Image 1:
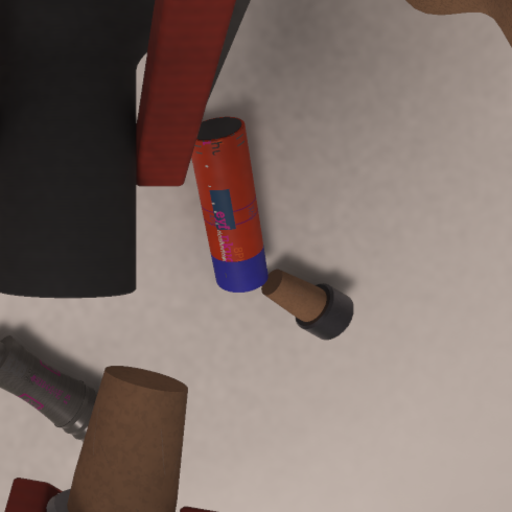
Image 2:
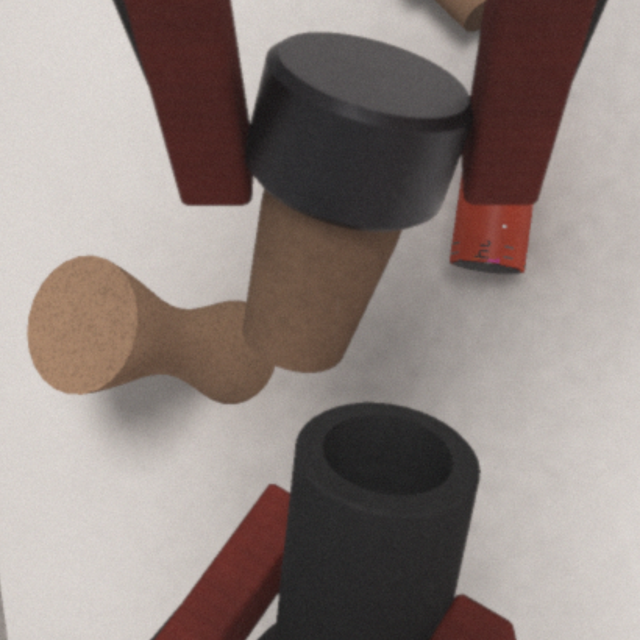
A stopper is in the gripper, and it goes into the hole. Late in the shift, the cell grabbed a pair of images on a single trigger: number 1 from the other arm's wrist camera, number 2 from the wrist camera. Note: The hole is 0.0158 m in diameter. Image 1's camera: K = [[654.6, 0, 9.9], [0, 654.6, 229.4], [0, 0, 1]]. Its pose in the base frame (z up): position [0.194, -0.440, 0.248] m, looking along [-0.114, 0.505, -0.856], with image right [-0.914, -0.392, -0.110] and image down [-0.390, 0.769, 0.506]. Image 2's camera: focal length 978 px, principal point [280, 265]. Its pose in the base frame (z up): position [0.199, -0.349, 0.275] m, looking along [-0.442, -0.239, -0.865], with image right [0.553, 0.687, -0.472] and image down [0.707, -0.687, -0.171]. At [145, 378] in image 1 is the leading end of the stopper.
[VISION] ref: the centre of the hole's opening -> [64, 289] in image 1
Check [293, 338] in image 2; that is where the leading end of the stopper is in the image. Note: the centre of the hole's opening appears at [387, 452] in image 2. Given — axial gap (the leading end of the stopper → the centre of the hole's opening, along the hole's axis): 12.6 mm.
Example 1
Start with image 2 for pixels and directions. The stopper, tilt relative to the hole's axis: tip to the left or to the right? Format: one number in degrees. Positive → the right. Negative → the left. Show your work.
Tip at [293, 338]
30 mm back along its center line: [363, 108]
If it were straight, that would be at [319, 90]
The difference has a component of 46.8 px to the right
At about 9.7 px/mm, that's 46.8 / 9.7 = 4.8 mm
Its tail end leans asin(4.8 / 30) = 9° that way, so its tip points to the left
So: -9
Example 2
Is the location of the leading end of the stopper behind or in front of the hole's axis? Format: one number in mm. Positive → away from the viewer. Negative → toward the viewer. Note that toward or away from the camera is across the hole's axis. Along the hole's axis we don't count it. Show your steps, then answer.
Image 2: tip at [293, 338], hole at [387, 452]
Image 1: tip at [145, 378], hole at [64, 289]
Let g be the gap along the axis, d the offset away from image 2's camera, and s the offset to the right in image 2
s ≈ -12.8 mm
In image 2 it looks 11.1 mm out along the axis: 0.81 g + 0.58 d + 0.04 s = 11.1
In image 1 it looks 13.1 mm out along the axis: 0.99 g - 0.09 d - 0.06 s = 13.1
Solving: g = 12.7 mm, d = 2.3 mm
So: +2.3
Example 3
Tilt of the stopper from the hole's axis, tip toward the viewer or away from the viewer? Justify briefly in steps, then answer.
If it were straight, the stopper would be seen about 60° from end-on
It's seen about 54° from end-on
Its tail end leans 60 - 54 = 6° toward the viewer, so its tip points away from the viewer
So: Away
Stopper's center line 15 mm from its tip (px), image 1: [126, 475]
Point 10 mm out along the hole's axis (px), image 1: [64, 353]
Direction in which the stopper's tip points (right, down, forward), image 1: [0.18, -0.98, -0.03]
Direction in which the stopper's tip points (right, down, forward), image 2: [-0.23, 0.82, 0.53]
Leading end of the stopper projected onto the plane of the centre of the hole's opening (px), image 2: [284, 426]
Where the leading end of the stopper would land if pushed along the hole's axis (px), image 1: [145, 293]
